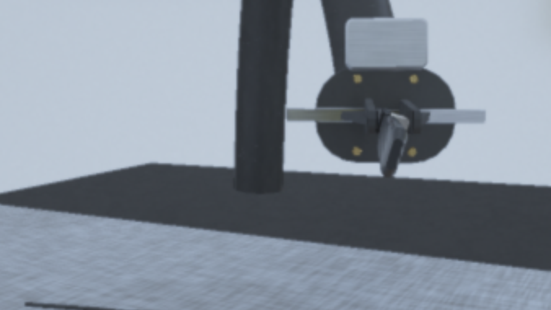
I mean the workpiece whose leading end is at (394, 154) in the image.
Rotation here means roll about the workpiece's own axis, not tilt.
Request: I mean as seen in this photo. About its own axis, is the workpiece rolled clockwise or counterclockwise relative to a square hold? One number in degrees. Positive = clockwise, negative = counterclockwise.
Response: 16.1
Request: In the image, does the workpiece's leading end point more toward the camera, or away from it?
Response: toward
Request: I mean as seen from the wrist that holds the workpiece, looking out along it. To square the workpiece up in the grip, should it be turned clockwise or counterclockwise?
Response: clockwise
